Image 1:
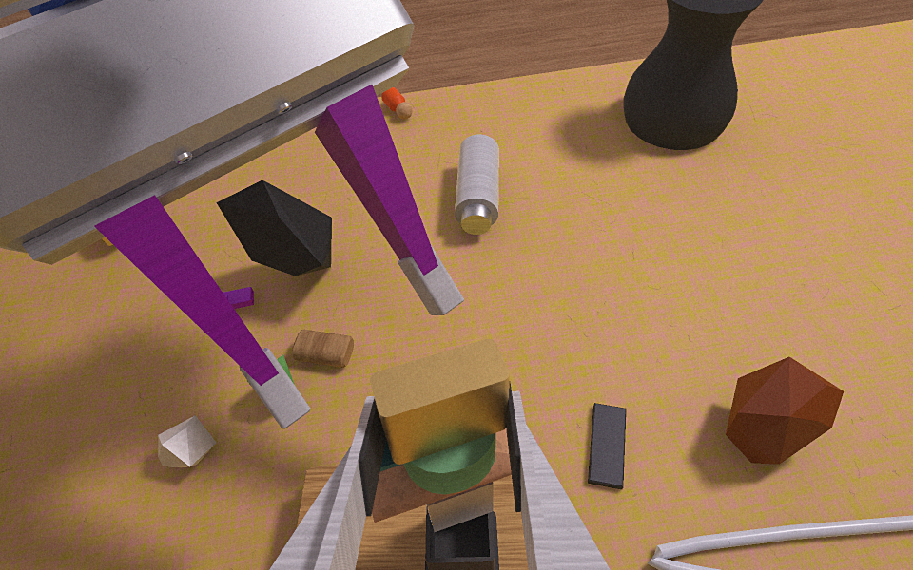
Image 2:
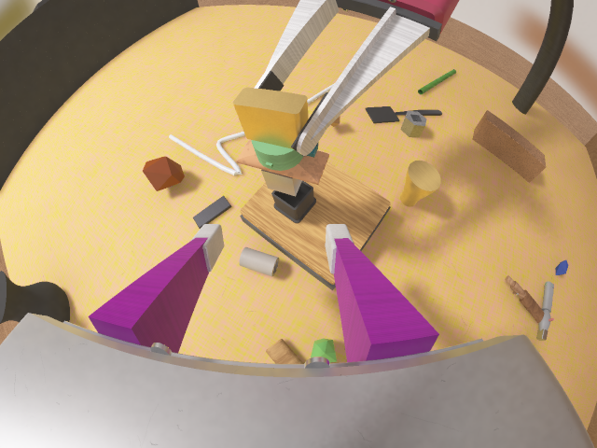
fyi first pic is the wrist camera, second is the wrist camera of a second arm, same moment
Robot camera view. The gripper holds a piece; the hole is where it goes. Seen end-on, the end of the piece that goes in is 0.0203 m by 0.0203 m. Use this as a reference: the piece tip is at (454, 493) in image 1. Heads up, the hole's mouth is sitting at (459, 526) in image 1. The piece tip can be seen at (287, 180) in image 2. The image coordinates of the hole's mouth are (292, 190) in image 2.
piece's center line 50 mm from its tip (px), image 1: (445, 422)
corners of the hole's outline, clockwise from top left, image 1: (431, 498), (487, 496), (489, 556), (429, 558)
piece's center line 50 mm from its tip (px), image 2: (276, 132)
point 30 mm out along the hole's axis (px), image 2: (288, 169)
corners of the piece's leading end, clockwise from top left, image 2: (279, 166), (305, 173), (295, 196), (269, 188)
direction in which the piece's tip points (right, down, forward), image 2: [0.07, 0.35, 0.94]
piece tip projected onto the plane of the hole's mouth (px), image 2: (290, 194)
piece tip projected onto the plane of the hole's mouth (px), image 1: (457, 516)
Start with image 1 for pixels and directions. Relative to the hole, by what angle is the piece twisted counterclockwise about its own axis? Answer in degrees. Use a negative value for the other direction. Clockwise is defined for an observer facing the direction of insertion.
+18
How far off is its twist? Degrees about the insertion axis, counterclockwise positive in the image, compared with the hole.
+18
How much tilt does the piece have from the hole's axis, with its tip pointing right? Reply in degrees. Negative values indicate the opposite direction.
0
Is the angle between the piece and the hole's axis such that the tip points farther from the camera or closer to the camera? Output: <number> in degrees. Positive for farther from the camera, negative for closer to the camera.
0
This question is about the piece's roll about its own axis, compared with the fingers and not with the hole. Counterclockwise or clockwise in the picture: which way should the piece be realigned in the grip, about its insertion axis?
clockwise
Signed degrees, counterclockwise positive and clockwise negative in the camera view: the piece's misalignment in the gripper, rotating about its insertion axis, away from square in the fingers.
18°
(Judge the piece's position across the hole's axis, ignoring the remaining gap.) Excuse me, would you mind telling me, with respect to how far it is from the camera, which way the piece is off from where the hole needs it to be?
Too far from the camera
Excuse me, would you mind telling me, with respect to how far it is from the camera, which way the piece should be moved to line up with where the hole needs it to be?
Nearer the camera
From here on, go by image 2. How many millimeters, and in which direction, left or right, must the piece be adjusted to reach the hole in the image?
2.3 mm, right
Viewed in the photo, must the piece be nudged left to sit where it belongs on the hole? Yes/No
No
